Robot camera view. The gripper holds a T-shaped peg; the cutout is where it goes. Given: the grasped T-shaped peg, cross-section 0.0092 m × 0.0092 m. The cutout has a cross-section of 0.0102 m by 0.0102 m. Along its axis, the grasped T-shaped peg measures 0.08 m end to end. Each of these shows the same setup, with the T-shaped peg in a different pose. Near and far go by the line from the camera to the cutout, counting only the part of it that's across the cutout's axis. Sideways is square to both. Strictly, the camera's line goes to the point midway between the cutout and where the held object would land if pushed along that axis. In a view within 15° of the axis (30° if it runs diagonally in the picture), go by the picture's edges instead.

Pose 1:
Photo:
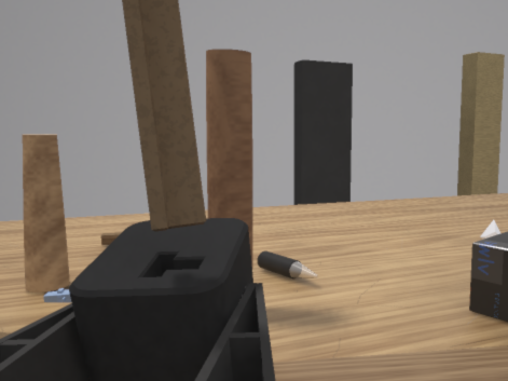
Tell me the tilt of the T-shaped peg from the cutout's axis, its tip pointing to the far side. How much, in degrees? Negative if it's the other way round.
-18

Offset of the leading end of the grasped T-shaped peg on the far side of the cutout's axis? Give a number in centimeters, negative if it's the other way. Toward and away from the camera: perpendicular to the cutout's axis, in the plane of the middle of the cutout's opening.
-0.48

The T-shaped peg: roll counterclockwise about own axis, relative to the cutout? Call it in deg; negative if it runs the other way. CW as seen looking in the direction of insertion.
13

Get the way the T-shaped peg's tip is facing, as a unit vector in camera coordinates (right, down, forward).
[0.12, 0.99, 0.01]

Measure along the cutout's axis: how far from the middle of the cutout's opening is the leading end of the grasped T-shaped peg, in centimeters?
0.97 cm

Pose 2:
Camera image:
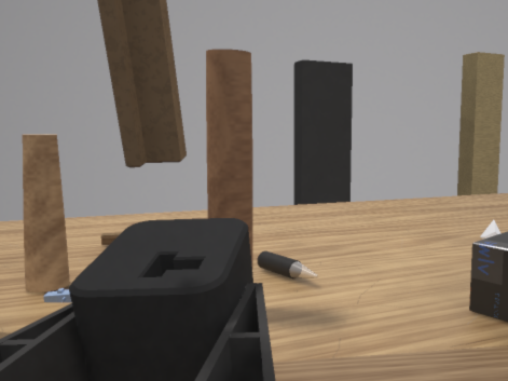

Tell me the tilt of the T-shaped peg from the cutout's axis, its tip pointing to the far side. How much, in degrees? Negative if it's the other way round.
0

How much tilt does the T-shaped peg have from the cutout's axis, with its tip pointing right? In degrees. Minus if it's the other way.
0

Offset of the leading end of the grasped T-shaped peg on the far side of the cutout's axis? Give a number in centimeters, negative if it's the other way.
0.00

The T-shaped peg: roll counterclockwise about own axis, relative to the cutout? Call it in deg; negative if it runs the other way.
0

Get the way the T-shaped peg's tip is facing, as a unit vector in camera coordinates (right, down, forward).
[0.03, 0.95, 0.31]

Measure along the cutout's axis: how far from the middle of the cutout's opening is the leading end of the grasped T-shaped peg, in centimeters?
2.18 cm

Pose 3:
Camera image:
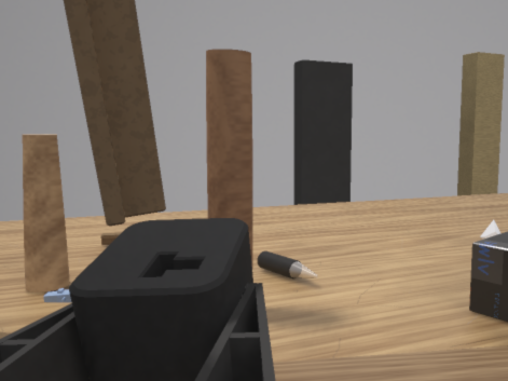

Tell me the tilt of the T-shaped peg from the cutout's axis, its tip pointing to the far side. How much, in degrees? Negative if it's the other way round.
0

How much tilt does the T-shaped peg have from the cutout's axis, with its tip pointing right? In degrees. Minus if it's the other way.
0

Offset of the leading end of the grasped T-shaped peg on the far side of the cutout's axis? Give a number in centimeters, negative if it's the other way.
-1.18

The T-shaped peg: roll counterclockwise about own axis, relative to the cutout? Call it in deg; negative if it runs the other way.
23

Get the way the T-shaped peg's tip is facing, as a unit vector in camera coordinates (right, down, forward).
[0.03, 0.95, 0.31]

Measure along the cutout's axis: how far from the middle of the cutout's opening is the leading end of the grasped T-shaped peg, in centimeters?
1.63 cm

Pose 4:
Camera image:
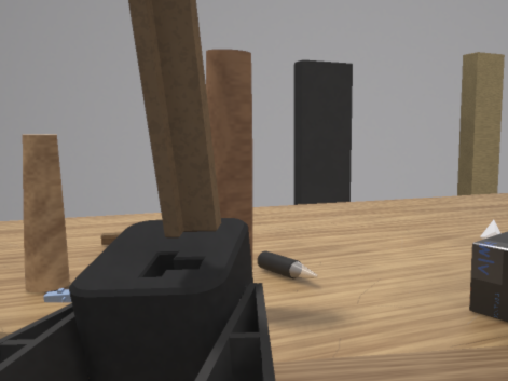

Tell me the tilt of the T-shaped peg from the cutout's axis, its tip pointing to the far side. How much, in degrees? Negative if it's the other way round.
1

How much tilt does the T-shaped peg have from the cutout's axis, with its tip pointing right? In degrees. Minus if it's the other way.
0

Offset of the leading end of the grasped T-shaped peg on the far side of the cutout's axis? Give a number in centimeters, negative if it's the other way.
-0.19

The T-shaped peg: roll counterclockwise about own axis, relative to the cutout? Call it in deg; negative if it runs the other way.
-2

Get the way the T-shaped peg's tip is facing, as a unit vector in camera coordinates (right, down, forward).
[0.02, 0.95, 0.32]

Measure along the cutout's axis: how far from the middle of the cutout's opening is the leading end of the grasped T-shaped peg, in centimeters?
0.75 cm

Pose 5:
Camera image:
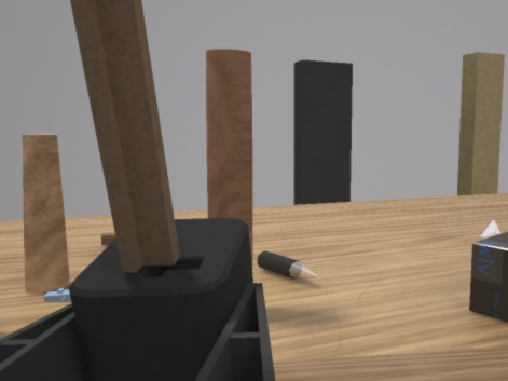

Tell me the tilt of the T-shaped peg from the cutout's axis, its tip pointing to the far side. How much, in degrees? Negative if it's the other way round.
0

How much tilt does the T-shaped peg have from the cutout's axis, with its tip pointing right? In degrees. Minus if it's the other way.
0

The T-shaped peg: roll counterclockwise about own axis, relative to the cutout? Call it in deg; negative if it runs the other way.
-1

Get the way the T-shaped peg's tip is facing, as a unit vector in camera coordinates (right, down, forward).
[0.03, 0.95, 0.31]

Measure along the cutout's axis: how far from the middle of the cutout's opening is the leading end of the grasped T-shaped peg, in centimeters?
0.02 cm
